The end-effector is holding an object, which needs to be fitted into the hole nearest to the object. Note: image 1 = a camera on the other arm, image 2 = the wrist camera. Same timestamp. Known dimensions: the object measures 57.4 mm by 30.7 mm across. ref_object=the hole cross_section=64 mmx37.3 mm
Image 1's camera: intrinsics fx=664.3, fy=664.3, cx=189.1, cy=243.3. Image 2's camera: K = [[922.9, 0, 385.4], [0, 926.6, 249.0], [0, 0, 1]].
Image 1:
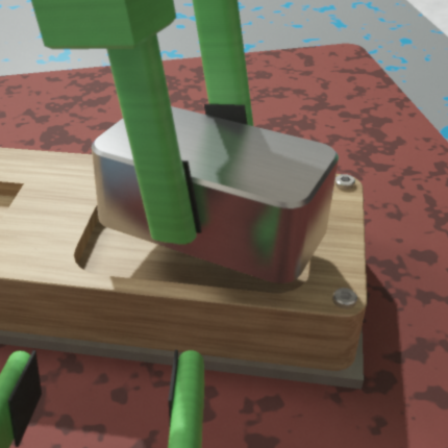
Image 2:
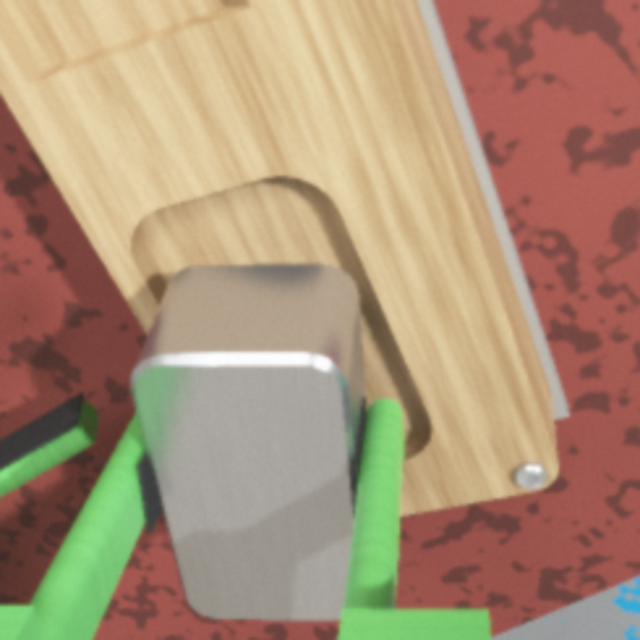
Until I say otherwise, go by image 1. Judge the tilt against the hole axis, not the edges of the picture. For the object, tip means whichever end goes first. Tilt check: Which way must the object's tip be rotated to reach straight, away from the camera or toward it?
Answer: The tip must be rotated 2° away from the camera.
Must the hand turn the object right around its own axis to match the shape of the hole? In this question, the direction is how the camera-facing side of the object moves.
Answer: yes
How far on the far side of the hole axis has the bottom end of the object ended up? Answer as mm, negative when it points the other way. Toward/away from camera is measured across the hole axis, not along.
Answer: -3.6
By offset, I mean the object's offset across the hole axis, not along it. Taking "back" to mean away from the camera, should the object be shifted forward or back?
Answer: back
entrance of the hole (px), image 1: [195, 238]
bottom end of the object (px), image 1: [211, 224]
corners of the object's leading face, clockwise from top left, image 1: [94, 223], [149, 172], [328, 224], [289, 288]
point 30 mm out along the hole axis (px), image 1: [192, 145]
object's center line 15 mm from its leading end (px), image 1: [212, 176]
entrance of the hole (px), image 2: [289, 345]
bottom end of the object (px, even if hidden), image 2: [278, 399]
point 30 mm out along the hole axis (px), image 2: [255, 471]
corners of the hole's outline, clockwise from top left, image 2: [110, 222], [318, 162], [445, 452], [266, 488]
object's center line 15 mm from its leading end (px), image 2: [265, 463]
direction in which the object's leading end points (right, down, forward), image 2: [0.04, -0.55, 0.84]
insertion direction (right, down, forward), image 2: [0.08, -0.54, 0.84]
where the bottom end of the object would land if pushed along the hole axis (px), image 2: [286, 370]
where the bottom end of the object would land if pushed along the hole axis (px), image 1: [211, 246]
